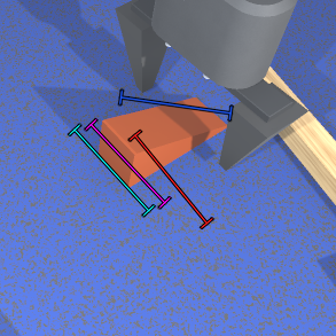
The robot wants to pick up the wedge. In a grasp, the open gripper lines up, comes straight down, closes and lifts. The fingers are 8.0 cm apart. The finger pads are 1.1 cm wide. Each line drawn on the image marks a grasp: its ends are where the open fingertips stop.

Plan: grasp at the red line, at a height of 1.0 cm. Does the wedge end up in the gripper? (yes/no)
no
